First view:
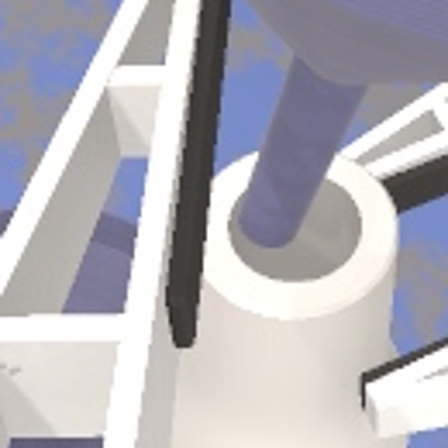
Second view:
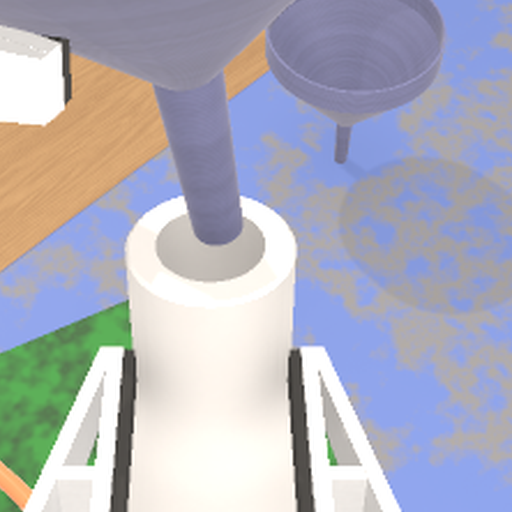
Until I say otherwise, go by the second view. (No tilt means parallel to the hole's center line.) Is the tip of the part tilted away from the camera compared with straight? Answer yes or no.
yes
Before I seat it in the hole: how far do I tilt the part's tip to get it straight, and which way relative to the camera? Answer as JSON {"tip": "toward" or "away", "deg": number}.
{"tip": "toward", "deg": 11.0}
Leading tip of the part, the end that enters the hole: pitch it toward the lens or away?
Toward the lens
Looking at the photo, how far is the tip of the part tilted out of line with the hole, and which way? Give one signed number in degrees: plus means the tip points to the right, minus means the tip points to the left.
6.9°
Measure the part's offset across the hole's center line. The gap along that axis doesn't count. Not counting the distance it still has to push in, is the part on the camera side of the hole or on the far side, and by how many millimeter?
On the far side, 2.0 mm.
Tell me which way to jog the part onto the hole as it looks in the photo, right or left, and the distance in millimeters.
Left, 0.8 millimeters
